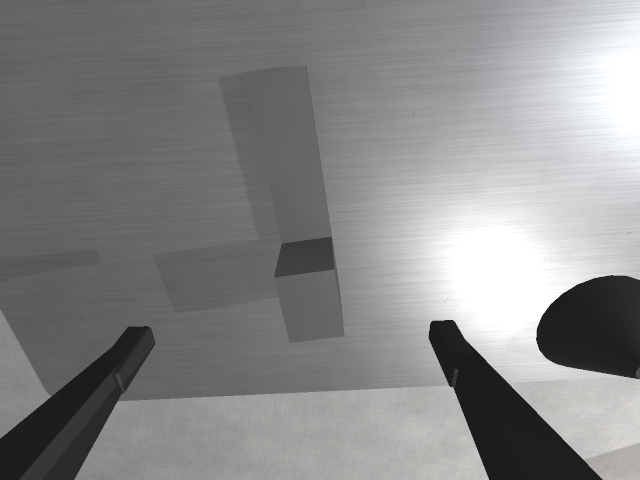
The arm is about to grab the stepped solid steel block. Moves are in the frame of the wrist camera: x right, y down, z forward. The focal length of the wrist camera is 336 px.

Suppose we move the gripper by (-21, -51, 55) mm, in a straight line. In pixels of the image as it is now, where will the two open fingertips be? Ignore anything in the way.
(167, 192) and (346, 188)

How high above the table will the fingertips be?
24 mm

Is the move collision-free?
Yes

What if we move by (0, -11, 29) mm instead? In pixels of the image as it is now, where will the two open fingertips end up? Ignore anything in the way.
(190, 284) and (404, 280)

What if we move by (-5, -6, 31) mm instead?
(180, 299) and (391, 294)

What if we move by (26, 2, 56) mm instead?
(267, 305) and (445, 302)

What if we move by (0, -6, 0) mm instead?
(154, 315) and (428, 310)

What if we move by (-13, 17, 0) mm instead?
(111, 390) and (385, 385)

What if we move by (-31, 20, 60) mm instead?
(150, 341) and (323, 338)

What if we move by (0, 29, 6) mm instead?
(163, 420) and (422, 415)
